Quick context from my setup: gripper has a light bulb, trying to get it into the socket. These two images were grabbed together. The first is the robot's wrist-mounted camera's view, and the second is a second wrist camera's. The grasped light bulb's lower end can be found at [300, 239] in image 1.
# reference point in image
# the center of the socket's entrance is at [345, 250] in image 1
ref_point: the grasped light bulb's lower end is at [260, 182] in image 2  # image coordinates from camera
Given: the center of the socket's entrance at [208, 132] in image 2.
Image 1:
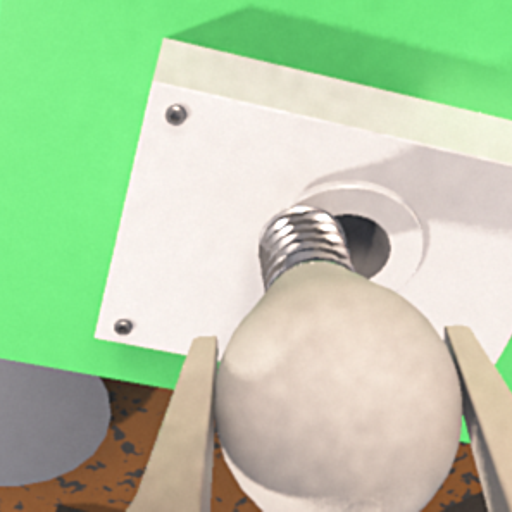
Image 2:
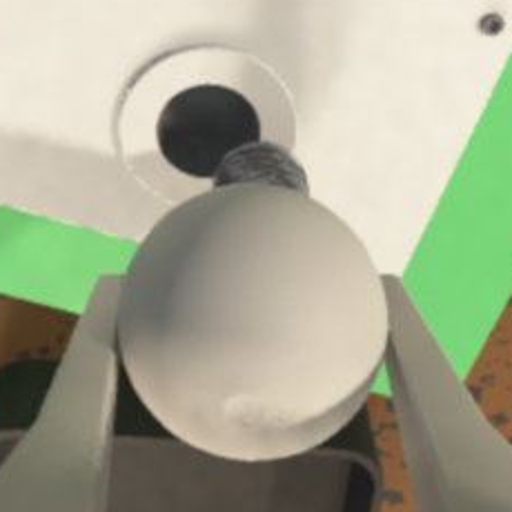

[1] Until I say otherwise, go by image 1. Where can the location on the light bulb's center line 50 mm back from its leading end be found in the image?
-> [351, 467]
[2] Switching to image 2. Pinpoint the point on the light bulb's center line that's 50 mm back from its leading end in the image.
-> [247, 372]
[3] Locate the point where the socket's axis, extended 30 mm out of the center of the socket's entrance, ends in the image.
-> [210, 220]
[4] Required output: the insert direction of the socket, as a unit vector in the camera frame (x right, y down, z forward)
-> [0.00, -0.40, 0.92]
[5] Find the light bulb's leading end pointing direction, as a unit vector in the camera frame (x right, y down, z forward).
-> [0.09, -0.40, 0.91]
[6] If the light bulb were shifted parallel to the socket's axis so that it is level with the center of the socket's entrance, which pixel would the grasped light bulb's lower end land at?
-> [258, 169]
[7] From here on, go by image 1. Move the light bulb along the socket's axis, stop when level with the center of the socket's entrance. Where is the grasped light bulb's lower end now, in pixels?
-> [299, 223]
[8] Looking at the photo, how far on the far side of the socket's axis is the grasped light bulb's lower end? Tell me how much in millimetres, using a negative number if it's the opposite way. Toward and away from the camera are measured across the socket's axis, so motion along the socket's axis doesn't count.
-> -8.0
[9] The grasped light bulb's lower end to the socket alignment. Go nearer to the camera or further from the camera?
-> further
